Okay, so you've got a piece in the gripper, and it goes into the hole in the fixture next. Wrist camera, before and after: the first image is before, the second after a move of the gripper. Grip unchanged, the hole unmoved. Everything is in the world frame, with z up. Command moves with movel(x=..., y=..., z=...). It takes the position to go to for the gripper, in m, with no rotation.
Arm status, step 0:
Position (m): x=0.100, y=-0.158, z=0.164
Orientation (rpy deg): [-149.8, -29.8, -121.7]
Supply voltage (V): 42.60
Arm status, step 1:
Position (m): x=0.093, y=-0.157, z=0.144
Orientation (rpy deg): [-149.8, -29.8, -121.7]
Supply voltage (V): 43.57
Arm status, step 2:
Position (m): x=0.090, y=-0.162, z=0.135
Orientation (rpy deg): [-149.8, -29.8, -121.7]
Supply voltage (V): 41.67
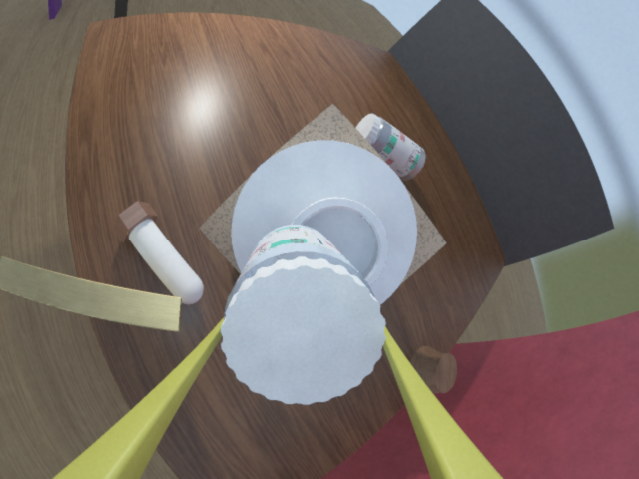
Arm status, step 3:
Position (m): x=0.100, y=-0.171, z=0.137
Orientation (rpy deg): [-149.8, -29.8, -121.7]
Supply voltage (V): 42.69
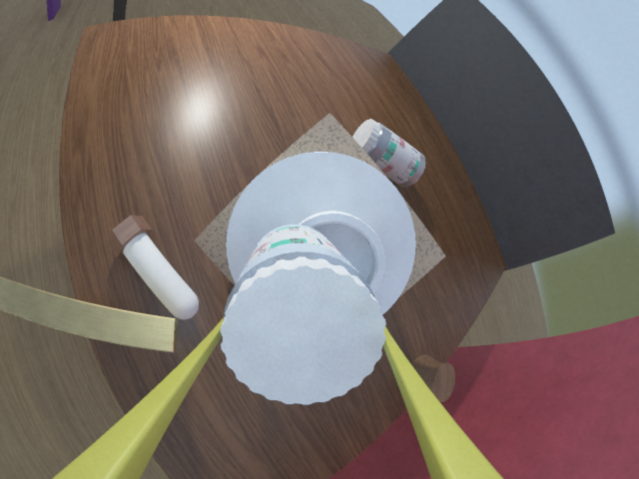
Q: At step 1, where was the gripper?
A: x=0.093, y=-0.157, z=0.144
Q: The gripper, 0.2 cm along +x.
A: movel(x=0.102, y=-0.171, z=0.137)
